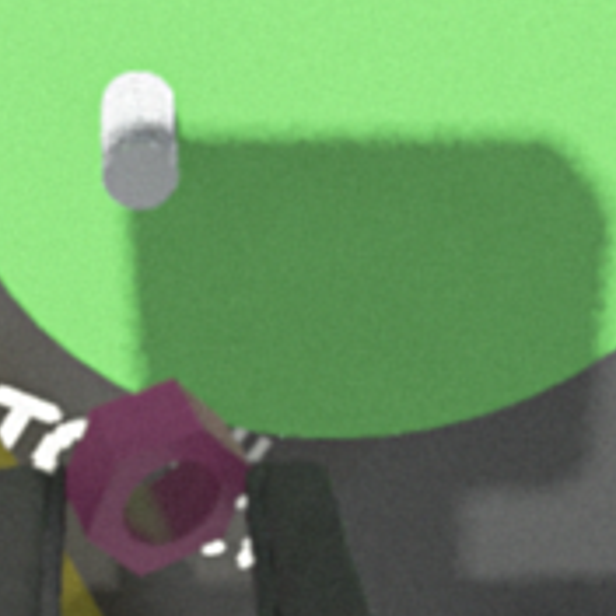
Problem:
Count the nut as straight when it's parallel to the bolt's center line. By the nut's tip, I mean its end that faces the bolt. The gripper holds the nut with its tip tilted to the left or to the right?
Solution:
The tip is tilted to the left.
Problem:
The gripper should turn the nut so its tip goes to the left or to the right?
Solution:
So the tip goes to the right.
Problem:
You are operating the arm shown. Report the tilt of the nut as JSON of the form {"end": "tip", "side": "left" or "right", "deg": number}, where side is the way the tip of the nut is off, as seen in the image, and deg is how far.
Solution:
{"end": "tip", "side": "left", "deg": 20.8}
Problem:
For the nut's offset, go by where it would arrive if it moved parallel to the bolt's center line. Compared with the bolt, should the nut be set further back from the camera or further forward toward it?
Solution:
Further forward
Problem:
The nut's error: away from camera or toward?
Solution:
Away from the camera.
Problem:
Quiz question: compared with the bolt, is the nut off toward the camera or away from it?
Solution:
Away from it
